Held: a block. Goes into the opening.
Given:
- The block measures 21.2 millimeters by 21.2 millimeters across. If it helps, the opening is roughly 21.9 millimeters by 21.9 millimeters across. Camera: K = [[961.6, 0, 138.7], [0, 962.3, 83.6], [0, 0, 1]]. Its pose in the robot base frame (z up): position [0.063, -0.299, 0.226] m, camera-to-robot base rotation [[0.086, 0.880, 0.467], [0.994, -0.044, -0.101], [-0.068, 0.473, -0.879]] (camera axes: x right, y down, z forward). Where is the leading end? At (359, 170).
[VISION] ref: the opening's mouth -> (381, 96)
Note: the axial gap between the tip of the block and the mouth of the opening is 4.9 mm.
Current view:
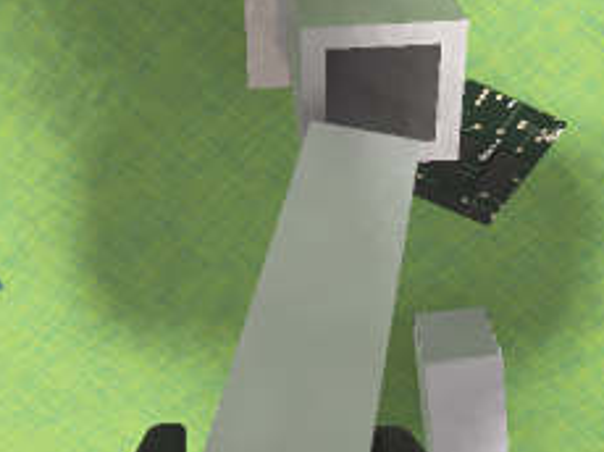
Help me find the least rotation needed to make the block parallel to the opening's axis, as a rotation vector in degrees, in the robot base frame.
[-16, -5, 0]

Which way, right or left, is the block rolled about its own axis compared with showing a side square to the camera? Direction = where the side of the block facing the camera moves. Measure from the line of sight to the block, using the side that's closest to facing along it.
left

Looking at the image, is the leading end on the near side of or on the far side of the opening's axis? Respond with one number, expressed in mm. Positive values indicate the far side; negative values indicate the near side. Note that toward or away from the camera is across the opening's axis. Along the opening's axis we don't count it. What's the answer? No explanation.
+12.5

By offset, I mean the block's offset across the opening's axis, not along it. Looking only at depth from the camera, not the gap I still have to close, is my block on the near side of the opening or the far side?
It's on the far side.

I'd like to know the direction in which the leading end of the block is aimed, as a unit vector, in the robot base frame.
[-0.09, 0.27, -0.96]

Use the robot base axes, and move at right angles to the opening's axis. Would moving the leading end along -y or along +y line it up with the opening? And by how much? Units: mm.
4.7 mm +y

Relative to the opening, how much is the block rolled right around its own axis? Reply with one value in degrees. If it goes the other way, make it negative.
+5

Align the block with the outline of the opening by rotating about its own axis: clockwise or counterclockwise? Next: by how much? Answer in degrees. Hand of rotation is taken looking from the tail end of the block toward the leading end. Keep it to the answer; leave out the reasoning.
5° counterclockwise

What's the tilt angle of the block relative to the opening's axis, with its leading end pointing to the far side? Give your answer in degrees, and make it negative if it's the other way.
-1

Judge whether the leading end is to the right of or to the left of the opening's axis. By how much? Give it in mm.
8.1 mm left

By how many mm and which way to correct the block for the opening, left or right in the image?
8.1 mm right

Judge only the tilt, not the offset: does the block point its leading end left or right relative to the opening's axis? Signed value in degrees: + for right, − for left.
+16

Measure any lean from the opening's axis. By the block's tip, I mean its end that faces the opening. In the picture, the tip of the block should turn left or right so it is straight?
left
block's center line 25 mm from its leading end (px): (339, 255)
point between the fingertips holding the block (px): (277, 433)
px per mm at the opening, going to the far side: 4.4
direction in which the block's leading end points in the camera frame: [0.32, -0.54, 0.78]
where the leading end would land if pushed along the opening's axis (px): (356, 157)
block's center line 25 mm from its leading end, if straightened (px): (377, 247)
